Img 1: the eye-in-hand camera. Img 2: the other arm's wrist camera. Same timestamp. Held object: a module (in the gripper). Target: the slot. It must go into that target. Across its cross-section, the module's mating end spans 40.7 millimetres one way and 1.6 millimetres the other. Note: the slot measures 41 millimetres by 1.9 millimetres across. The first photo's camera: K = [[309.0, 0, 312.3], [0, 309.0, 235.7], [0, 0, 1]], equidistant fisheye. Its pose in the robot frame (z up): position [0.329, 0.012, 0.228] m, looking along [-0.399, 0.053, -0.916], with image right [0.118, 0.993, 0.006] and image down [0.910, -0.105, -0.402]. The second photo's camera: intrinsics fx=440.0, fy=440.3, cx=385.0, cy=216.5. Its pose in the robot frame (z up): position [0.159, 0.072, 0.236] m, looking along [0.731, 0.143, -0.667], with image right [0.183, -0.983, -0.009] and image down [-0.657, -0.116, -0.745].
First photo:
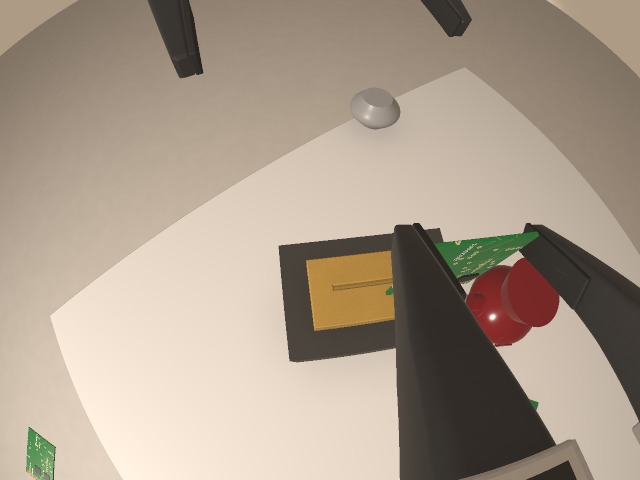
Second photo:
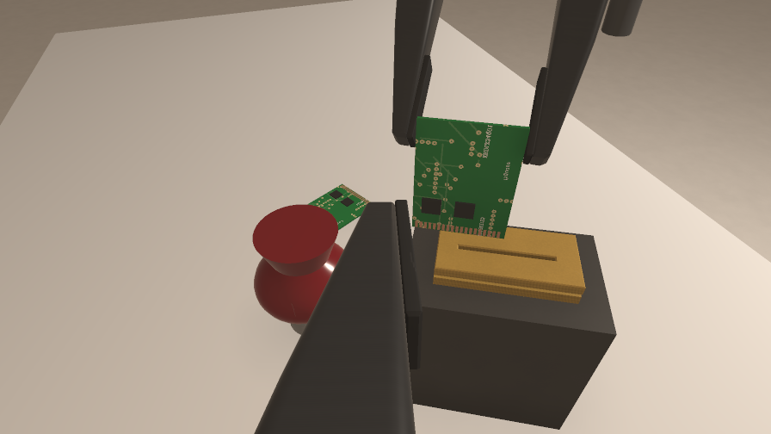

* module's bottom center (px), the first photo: x=428, y=287
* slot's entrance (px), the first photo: x=379, y=281
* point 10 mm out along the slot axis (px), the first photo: x=384, y=275
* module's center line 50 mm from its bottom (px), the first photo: x=483, y=245
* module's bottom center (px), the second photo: x=457, y=231
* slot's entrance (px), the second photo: x=506, y=252
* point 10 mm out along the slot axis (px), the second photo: x=510, y=235
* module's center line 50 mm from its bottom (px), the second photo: x=470, y=134
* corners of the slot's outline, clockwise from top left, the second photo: x=458, y=244, x=555, y=257, x=555, y=260, x=458, y=248
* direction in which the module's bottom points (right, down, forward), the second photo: [0.01, 0.75, 0.67]
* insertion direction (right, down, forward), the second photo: [0.01, 0.75, 0.67]
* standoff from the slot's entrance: 0.2 cm
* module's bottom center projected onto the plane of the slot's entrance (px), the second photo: x=456, y=235
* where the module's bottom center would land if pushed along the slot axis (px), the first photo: x=426, y=289
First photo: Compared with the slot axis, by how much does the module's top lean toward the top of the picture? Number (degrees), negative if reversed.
0
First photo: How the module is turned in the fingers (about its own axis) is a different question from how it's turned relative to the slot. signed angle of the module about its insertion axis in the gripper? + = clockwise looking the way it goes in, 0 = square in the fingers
-5°
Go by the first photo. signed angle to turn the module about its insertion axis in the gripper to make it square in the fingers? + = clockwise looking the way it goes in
+5°
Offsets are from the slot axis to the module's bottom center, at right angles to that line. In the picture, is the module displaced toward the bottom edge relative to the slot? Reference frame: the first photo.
Yes
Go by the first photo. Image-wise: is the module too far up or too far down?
Too far down
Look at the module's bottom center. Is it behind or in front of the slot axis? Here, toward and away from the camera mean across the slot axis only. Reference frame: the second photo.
behind
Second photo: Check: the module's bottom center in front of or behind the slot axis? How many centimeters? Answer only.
behind, 0.4 cm
